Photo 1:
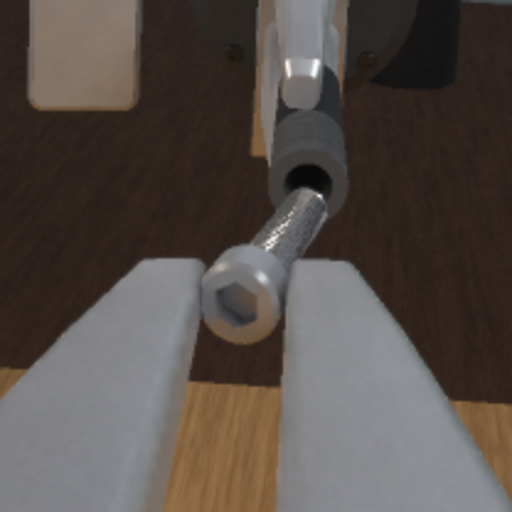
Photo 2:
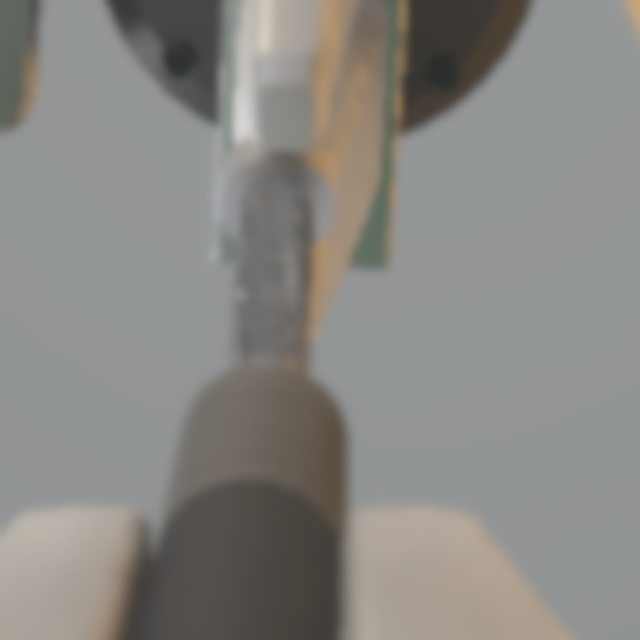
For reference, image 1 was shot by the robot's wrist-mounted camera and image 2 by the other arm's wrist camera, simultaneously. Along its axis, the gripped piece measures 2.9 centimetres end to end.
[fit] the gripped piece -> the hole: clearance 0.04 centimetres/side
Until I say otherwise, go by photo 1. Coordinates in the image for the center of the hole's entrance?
(308, 186)
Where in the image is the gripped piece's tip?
(306, 208)
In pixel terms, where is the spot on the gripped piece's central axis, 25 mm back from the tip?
(246, 290)
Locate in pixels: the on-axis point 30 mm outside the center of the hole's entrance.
(306, 288)
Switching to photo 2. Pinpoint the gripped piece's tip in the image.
(268, 393)
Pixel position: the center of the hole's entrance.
(264, 444)
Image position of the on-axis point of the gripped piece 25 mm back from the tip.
(277, 197)
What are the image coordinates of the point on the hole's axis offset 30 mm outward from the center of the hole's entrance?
(282, 286)
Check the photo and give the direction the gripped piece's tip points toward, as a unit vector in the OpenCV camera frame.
[0.01, 0.42, -0.91]
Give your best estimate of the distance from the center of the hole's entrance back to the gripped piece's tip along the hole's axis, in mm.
8 mm
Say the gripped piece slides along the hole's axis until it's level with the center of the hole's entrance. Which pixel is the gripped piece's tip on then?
(262, 441)
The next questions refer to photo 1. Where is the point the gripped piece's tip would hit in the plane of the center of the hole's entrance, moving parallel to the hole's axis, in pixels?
(306, 185)
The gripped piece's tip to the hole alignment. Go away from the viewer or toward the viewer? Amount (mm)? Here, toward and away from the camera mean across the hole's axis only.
0 mm
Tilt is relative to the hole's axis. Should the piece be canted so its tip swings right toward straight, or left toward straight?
Left
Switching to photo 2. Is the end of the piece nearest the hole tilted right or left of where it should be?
right
